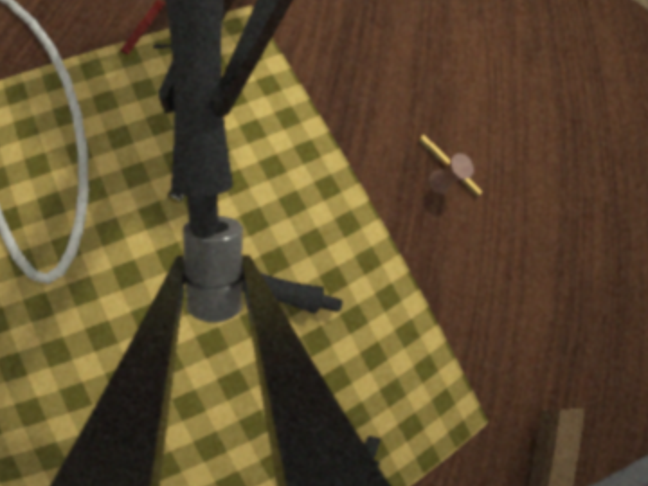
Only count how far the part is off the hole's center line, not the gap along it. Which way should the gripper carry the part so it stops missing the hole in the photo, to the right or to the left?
It should carry it to the right.
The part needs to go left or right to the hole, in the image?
Right
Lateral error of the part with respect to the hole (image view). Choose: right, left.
Left
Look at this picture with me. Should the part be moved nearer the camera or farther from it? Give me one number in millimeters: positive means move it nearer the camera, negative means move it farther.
-5 mm
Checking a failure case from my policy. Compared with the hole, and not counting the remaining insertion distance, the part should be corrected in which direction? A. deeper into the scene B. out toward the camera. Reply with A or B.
A
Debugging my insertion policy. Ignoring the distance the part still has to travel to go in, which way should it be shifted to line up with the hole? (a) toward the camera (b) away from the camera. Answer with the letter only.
b
